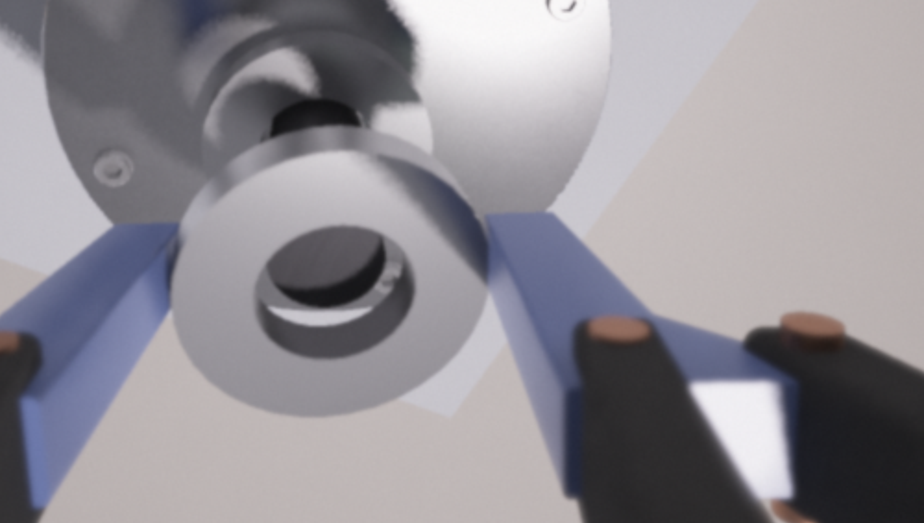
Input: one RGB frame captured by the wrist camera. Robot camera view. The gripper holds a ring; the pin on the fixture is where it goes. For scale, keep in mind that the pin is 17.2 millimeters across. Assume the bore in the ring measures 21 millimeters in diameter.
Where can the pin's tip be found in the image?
[326, 259]

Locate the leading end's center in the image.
[327, 262]

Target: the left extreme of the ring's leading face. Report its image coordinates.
[173, 284]

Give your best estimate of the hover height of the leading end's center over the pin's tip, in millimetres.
6 mm

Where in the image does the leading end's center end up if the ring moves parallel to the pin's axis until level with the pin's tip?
[325, 239]

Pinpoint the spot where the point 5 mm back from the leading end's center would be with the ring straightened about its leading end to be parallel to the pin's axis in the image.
[329, 285]

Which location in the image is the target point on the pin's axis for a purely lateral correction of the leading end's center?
[328, 283]

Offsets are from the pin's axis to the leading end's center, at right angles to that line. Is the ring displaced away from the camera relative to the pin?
No

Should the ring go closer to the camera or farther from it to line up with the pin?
Farther

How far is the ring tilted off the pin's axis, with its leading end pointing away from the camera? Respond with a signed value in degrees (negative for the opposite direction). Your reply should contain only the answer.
0

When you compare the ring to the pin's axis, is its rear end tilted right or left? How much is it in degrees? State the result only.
right, 6 deg

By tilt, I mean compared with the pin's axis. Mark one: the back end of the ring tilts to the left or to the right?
right
